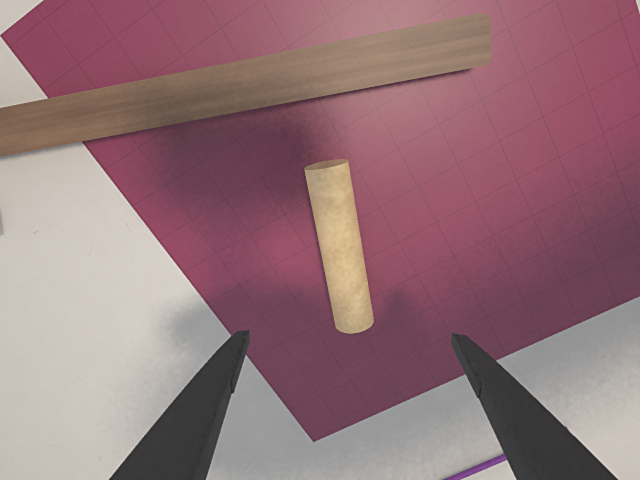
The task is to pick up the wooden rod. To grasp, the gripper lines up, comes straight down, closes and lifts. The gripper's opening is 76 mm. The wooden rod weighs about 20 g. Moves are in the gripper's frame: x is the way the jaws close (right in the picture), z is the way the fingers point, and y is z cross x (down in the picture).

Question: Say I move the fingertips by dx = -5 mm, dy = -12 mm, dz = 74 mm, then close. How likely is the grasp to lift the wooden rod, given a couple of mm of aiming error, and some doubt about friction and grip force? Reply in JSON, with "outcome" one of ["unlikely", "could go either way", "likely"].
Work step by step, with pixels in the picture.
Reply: Open fingertips: (263, 238) and (404, 240)
Their height above the table: 3 mm
Way in: clear.
The fingers overlap it by 19 mm from their tips.
Width at the pads: 22 mm
Once gripped, the pads press on it about 10° from head-on.
Weight: about 20 g
Center of mass: (341, 248), 2 mm horizontally from the middle of where it's gripped
The pads can hold that.
Answer: {"outcome": "likely"}

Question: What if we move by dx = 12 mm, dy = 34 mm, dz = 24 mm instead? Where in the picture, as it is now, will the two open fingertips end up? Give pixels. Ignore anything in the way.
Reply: (289, 369) and (454, 372)

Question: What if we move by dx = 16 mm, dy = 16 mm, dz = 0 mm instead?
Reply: (294, 370) and (489, 373)
